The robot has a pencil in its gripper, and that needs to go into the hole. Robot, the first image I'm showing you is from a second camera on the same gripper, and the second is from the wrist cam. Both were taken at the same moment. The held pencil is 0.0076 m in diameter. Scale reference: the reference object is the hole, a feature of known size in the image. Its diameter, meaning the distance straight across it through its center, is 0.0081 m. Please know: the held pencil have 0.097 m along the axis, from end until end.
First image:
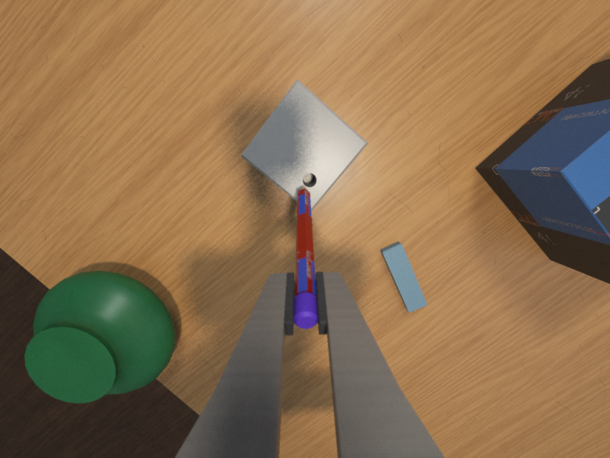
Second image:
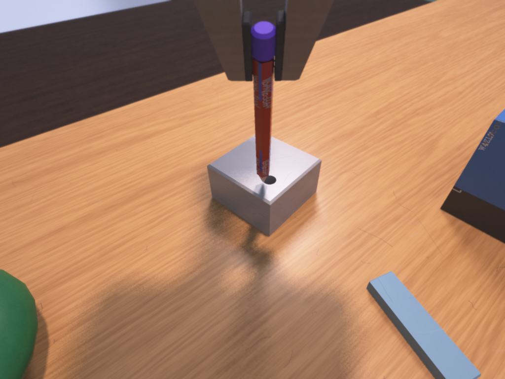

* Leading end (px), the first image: (303, 185)
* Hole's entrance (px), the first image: (309, 180)
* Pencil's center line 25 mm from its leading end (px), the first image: (303, 206)
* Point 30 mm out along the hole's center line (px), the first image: (311, 184)
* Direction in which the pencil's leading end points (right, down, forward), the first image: [-0.01, -0.56, 0.83]
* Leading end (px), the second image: (263, 181)
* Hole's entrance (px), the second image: (269, 179)
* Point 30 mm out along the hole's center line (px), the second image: (270, 137)
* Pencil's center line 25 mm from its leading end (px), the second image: (263, 158)
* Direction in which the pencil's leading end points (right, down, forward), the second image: [0.03, 0.44, 0.90]
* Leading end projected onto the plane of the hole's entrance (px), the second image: (263, 183)
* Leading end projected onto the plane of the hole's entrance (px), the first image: (303, 185)
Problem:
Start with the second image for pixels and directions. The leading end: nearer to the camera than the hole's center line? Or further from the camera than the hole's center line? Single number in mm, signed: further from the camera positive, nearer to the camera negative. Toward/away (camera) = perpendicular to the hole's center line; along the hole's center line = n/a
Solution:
-3.0
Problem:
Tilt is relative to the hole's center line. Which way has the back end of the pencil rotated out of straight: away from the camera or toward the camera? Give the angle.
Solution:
Toward the camera, 20°
